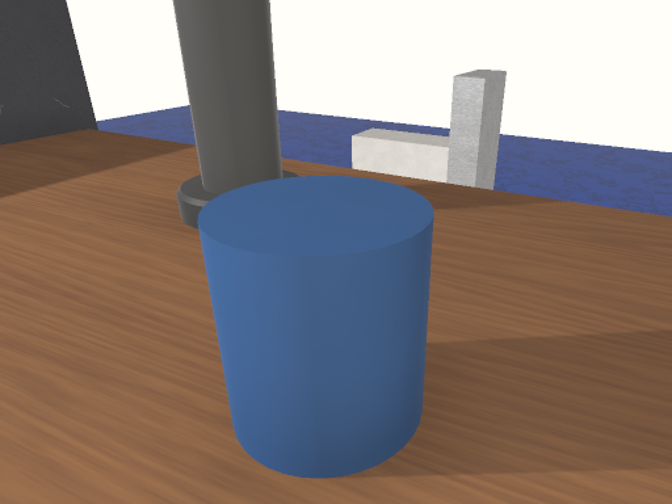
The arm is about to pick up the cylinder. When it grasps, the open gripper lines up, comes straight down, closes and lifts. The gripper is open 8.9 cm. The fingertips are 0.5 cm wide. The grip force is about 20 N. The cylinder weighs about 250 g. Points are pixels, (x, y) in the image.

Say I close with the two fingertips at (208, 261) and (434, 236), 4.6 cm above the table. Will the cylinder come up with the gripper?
No.
